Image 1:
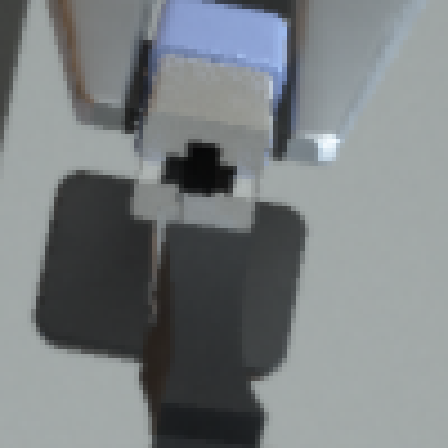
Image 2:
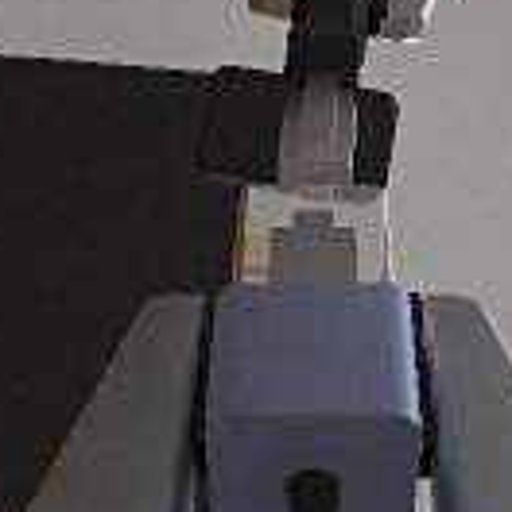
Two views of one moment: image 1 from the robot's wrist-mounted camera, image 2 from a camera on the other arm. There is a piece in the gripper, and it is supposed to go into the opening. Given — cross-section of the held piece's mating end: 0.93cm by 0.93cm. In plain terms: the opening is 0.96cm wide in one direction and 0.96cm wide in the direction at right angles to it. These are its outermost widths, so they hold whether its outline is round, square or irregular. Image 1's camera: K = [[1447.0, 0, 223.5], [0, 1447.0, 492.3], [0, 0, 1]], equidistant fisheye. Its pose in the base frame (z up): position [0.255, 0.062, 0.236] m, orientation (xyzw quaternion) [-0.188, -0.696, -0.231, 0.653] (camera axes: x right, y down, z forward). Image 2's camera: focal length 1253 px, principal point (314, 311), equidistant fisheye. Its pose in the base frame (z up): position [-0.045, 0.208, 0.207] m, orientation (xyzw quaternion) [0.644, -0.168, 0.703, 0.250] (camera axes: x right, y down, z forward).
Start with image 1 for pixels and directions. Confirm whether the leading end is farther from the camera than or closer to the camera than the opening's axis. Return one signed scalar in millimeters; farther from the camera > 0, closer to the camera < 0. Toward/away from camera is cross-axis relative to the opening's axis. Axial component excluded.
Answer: -2.6

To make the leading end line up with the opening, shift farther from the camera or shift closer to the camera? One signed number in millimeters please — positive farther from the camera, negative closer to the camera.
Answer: 2.6

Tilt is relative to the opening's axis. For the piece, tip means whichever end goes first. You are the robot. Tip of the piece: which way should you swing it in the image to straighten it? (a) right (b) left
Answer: a

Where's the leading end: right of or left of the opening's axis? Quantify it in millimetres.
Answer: 0.2 mm right

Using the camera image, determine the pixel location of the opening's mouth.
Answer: (199, 174)

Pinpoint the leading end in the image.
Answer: (193, 226)

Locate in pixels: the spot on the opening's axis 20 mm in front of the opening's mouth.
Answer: (188, 252)

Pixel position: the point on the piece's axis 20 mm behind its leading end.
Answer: (194, 320)

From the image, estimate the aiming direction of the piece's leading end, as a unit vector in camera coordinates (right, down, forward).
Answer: [-0.02, -0.67, 0.75]

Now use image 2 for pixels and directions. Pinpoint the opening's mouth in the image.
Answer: (313, 243)

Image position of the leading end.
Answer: (313, 173)

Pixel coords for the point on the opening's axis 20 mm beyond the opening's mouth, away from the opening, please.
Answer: (313, 147)

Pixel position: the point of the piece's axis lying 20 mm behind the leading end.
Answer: (324, 93)

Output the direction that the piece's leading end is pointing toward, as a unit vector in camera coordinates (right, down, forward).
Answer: [-0.07, 0.65, -0.75]

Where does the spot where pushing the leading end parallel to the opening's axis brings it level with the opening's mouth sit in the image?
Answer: (313, 261)

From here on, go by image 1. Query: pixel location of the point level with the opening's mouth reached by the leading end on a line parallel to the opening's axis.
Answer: (203, 157)
